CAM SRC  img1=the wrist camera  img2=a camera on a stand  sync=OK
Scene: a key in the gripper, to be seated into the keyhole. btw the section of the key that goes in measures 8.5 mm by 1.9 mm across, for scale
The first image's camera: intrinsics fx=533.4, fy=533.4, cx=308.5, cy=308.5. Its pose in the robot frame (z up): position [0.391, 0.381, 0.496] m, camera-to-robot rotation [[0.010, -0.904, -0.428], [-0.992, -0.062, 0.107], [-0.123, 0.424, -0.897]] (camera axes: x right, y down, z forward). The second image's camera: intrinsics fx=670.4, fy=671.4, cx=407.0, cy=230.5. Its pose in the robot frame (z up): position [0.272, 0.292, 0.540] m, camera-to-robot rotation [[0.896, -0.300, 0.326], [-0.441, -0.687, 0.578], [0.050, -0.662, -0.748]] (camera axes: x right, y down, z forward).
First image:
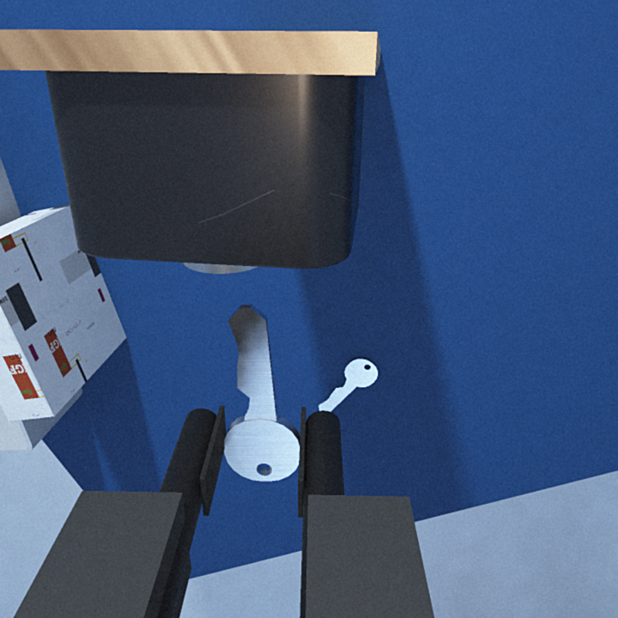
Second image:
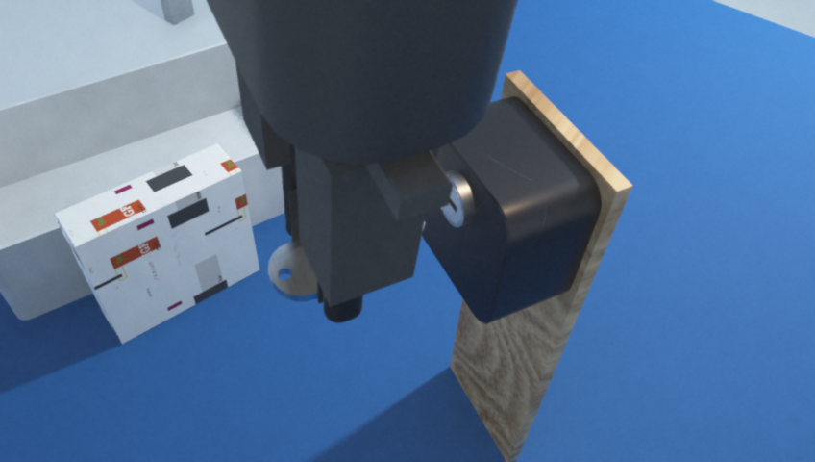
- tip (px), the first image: [245, 306]
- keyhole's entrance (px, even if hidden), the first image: [224, 258]
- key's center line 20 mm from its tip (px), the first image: [255, 384]
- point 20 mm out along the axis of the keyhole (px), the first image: [230, 342]
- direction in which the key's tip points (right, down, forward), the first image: [-0.06, -0.91, -0.42]
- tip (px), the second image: [422, 221]
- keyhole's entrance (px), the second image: [449, 200]
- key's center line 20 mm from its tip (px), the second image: [363, 245]
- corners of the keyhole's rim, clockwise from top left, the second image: [443, 188], [457, 207], [456, 213], [442, 193]
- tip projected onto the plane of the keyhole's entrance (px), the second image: [455, 210]
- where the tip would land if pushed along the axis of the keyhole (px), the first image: [243, 258]
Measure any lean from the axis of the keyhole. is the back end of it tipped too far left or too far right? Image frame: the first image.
right
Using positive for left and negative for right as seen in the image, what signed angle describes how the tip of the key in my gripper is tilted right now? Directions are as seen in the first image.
4°
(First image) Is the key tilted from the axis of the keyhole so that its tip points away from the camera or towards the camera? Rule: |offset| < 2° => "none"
none
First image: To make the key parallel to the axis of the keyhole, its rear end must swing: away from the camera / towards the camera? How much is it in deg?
1° away
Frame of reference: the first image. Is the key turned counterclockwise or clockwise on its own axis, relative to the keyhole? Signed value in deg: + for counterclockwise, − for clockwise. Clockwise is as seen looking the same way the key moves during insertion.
-3
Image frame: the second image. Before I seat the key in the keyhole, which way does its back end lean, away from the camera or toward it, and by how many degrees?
Toward the camera, by 3 degrees.
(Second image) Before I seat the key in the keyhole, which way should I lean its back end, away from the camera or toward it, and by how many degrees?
Away from the camera, by 3 degrees.
